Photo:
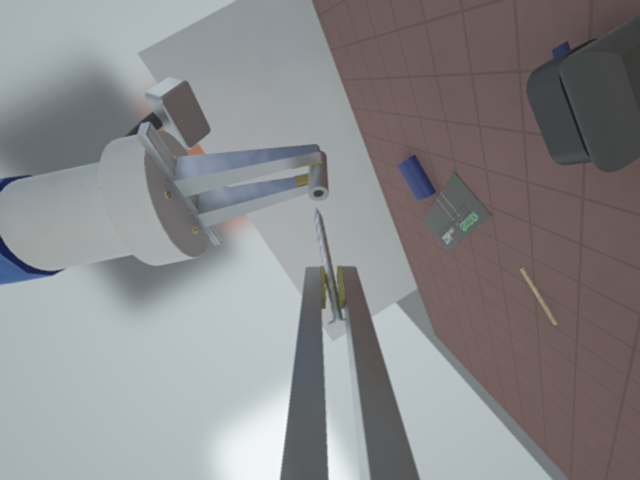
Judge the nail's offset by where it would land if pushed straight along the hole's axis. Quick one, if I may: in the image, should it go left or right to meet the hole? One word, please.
right

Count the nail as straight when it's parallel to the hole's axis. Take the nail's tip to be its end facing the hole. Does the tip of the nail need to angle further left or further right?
Further right

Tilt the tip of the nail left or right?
Right

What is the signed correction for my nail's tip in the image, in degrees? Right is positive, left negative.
7.3°

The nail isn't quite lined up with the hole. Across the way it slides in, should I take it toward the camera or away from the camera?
away

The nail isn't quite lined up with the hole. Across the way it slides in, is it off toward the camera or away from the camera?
toward

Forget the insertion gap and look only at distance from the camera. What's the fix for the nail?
Move it away from the camera.
